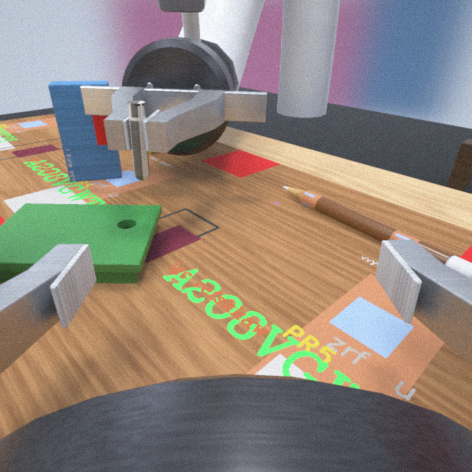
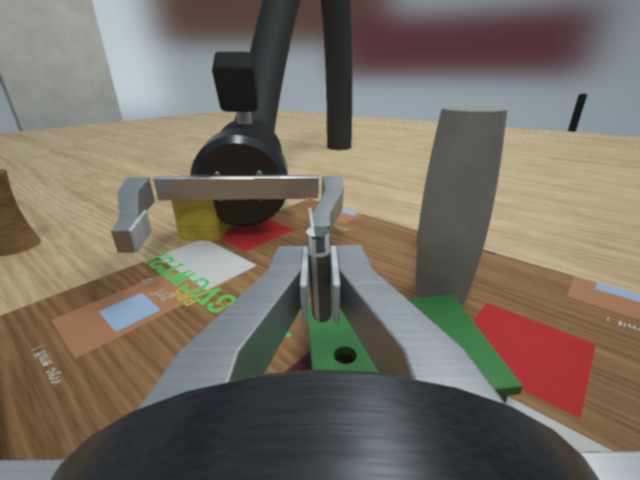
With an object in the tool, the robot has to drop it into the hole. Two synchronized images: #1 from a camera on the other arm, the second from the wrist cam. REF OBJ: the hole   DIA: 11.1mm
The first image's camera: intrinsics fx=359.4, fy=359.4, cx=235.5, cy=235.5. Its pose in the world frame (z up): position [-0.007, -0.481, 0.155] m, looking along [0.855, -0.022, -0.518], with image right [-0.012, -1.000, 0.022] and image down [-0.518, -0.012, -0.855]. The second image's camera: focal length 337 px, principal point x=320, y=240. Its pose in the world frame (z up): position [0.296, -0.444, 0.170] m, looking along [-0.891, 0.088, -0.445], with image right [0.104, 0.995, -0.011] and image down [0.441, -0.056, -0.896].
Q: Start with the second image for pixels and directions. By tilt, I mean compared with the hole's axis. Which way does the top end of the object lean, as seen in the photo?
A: Left
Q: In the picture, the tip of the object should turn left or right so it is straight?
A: left
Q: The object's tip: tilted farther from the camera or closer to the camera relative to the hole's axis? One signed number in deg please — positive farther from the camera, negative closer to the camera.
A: 2
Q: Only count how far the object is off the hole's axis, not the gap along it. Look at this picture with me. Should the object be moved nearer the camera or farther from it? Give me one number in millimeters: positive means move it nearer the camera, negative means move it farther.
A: -6 mm
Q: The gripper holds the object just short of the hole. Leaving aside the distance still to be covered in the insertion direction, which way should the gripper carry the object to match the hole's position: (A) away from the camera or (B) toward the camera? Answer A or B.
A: A
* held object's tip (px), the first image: x=142, y=179
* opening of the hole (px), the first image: x=126, y=224
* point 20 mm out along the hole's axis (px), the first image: x=121, y=193
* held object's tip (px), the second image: x=322, y=319
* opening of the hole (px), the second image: x=345, y=354
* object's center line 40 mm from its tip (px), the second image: x=318, y=235
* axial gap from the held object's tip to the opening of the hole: 26 mm
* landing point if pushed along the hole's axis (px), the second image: x=322, y=364
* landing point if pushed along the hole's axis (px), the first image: x=147, y=220
